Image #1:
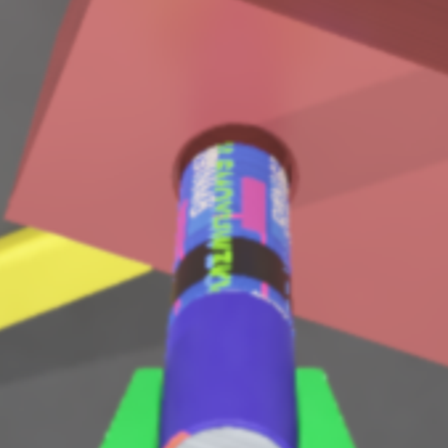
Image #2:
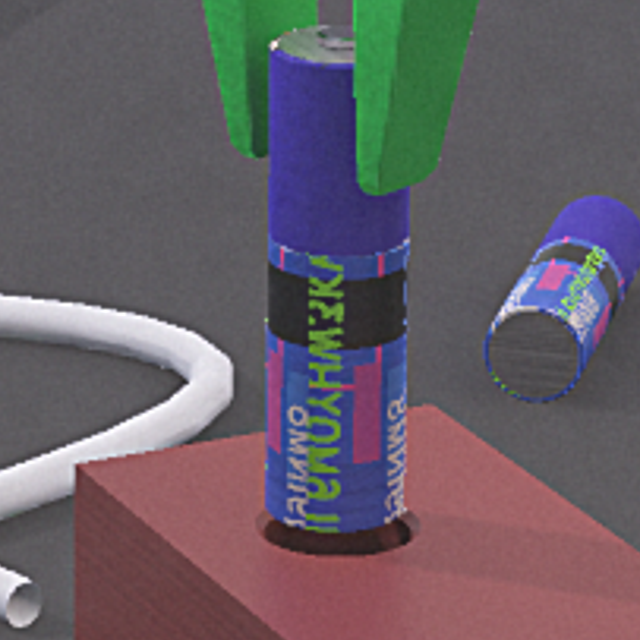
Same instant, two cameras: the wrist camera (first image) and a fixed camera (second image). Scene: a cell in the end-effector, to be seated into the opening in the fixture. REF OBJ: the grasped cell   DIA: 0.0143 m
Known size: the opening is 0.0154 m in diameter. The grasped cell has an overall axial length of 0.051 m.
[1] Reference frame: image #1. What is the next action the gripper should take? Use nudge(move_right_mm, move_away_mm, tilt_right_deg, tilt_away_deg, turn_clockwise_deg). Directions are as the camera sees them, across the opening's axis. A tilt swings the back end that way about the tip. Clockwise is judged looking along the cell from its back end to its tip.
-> nudge(0.1, -0.5, 0, 0, 0)
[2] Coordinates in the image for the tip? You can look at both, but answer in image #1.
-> (234, 189)
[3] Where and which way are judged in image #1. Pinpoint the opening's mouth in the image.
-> (235, 177)
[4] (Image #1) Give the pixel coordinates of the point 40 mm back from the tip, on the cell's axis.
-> (229, 406)
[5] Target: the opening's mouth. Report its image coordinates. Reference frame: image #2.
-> (337, 524)
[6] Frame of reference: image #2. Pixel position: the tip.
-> (334, 508)
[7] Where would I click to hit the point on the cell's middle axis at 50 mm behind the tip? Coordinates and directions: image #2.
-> (341, 43)
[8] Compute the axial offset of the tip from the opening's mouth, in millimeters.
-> 1.9 mm
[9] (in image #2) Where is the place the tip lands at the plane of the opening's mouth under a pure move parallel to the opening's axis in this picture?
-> (334, 525)
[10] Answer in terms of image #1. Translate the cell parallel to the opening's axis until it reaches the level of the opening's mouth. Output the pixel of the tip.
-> (234, 180)
